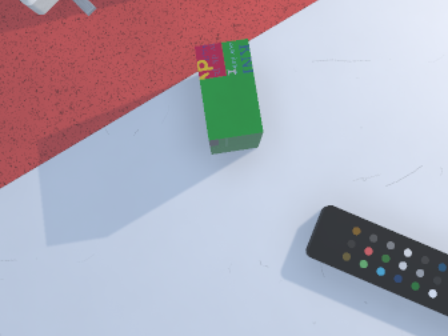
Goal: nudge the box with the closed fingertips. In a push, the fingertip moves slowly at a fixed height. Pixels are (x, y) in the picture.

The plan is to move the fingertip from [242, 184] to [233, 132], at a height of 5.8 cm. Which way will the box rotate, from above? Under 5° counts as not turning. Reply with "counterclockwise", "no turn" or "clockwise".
no turn
